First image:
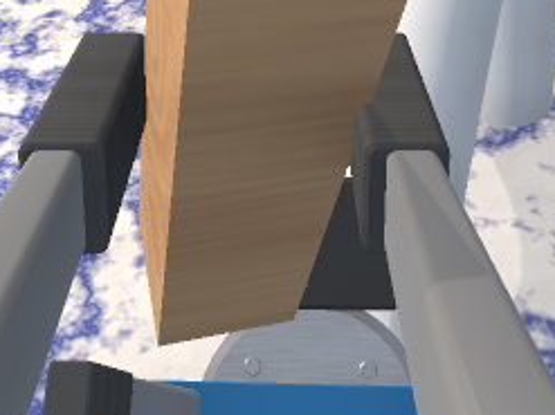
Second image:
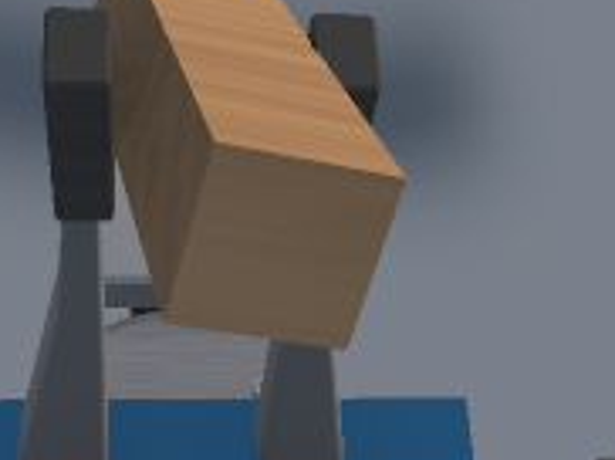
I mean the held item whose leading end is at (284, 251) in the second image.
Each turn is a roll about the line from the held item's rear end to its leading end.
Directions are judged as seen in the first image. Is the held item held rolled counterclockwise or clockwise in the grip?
Counterclockwise
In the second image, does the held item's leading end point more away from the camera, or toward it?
Toward
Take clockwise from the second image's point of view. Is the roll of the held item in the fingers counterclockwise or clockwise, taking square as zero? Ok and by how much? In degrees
Clockwise, 13°
